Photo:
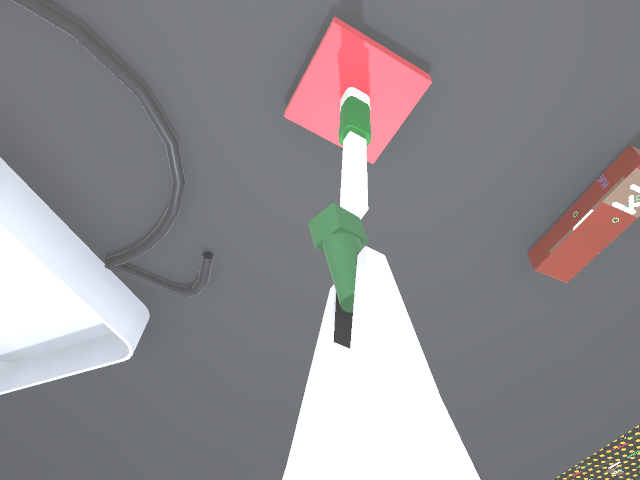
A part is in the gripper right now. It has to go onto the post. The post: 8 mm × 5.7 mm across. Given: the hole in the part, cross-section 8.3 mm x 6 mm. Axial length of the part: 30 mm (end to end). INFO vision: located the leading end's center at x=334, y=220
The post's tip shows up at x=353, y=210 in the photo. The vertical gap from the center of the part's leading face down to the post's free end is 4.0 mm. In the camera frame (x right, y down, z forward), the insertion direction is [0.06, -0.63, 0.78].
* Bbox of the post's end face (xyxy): [342, 202, 365, 219]
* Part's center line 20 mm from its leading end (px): x=350, y=272
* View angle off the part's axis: 52°
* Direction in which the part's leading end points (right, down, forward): [-0.22, -0.78, 0.59]
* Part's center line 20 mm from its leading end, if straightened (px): x=331, y=262
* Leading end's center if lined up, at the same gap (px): x=353, y=218
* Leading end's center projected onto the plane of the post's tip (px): x=334, y=212
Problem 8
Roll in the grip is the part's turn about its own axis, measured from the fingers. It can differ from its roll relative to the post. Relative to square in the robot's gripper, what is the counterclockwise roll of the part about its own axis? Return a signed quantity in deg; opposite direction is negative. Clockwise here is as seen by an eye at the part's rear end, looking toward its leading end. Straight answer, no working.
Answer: -16
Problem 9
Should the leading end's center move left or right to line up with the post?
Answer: Right
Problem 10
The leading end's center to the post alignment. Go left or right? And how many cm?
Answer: Right, 0.6 cm
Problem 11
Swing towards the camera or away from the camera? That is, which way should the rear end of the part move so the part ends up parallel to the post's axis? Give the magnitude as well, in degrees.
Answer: Towards, 14°
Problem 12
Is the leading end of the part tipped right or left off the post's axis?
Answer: Left
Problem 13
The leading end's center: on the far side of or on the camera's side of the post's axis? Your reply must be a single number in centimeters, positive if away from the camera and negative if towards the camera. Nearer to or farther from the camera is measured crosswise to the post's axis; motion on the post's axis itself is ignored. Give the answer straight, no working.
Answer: 0.1
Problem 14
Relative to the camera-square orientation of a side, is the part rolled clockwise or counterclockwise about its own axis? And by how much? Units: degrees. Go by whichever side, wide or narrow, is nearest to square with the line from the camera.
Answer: Counterclockwise, 31°
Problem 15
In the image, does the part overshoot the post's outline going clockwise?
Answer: Yes.
